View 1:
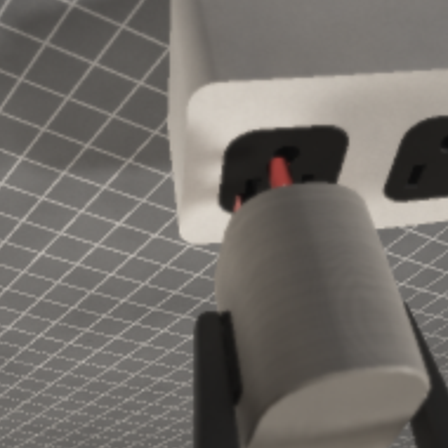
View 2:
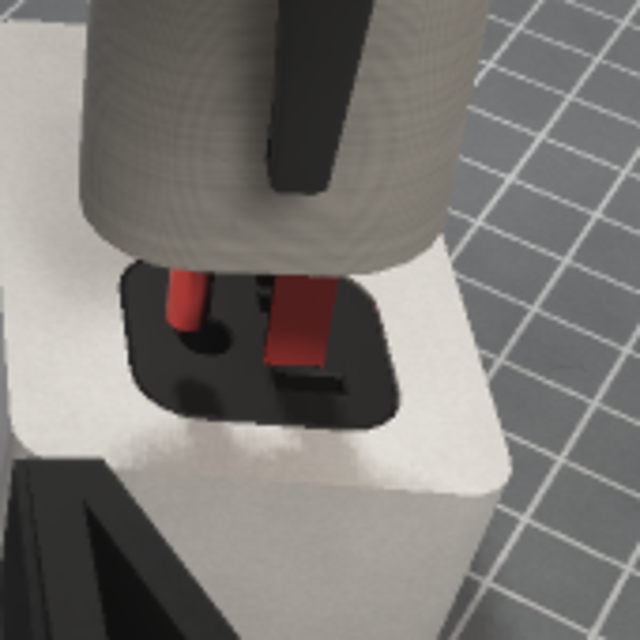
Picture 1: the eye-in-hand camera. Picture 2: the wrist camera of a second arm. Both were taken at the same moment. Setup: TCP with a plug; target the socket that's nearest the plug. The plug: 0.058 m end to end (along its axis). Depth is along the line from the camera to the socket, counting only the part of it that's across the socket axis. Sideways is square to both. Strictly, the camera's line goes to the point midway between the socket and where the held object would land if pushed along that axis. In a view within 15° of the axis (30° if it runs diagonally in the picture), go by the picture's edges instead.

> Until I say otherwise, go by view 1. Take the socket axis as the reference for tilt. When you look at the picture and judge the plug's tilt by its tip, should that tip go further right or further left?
The tip should go further right.
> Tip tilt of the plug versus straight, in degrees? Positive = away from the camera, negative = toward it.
+7°
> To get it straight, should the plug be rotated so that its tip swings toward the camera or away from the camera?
Toward the camera
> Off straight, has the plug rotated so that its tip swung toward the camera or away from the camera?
Away from the camera
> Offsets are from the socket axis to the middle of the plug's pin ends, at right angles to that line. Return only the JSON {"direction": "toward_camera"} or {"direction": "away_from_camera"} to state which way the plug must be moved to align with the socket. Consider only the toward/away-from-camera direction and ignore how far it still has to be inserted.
{"direction": "away_from_camera"}
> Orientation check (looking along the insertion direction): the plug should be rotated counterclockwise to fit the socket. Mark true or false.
True
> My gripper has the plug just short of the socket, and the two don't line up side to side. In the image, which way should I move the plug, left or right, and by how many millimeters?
Right, 2.8 mm
